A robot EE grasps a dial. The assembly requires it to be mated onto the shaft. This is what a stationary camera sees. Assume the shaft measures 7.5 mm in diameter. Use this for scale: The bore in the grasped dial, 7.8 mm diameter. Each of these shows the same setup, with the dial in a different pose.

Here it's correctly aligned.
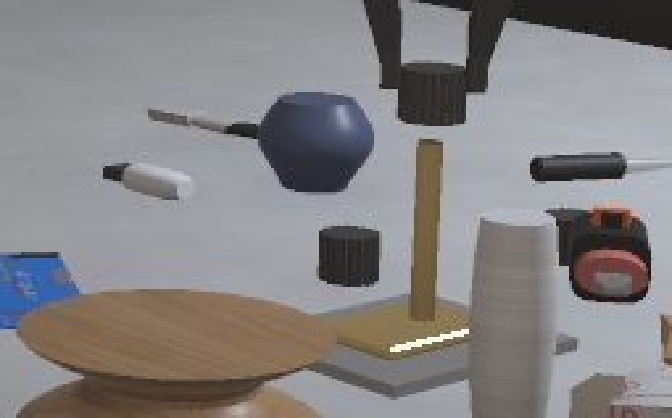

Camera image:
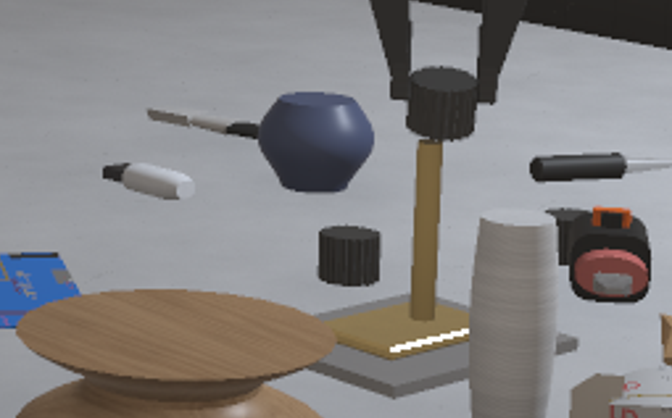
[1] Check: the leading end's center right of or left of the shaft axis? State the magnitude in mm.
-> Right, 3 mm

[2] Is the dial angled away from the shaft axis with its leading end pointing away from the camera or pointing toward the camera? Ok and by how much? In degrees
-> Away, 12°
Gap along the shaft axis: 4 mm
